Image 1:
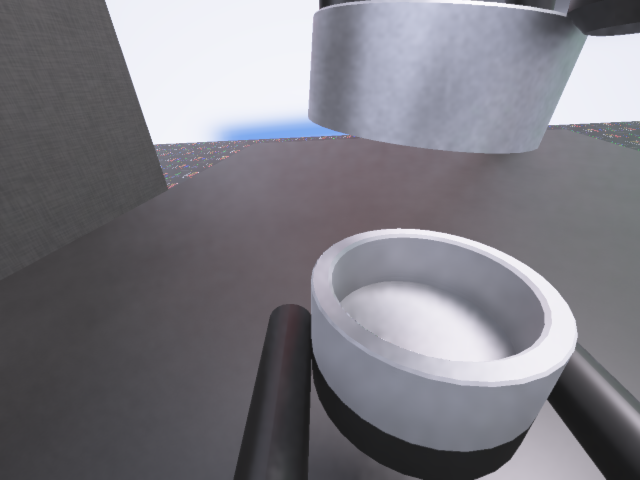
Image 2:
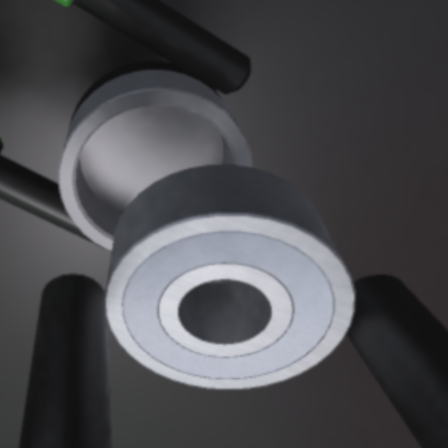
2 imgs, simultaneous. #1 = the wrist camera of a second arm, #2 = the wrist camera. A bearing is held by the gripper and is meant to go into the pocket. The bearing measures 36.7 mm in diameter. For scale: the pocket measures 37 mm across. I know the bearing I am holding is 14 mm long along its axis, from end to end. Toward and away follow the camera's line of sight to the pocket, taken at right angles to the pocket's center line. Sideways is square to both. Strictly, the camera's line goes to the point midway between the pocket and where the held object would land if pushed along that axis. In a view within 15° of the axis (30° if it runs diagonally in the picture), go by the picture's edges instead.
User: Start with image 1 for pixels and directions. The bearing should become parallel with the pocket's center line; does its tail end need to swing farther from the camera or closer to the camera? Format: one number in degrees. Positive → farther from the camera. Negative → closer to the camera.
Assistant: 1
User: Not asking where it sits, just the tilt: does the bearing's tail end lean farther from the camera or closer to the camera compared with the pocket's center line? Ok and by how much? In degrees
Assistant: 1 degree closer
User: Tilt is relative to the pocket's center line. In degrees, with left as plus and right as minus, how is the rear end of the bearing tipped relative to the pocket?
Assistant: -5°
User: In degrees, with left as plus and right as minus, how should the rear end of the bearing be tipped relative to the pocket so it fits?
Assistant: +5°
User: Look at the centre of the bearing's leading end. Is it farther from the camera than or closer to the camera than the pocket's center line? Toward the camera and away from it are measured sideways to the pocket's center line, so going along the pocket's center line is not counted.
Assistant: Farther
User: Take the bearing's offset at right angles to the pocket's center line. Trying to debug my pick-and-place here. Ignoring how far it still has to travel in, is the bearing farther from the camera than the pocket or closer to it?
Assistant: Farther
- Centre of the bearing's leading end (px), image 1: [414, 125]
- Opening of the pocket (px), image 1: [429, 278]
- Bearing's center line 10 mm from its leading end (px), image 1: [430, 56]
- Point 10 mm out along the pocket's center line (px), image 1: [439, 231]
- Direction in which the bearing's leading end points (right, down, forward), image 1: [-0.08, 0.86, 0.51]
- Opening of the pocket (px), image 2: [154, 183]
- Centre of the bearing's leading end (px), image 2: [214, 254]
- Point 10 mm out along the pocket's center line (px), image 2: [157, 205]
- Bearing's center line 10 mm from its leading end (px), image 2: [221, 295]
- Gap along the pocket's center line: 26.5 mm
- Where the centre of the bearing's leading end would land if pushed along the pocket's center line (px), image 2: [193, 182]
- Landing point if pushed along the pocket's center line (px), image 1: [395, 257]
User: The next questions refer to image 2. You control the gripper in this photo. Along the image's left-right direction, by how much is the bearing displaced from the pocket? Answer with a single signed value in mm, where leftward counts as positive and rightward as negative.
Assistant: -8.6 mm
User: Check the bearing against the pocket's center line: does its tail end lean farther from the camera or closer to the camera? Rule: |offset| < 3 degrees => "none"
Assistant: none
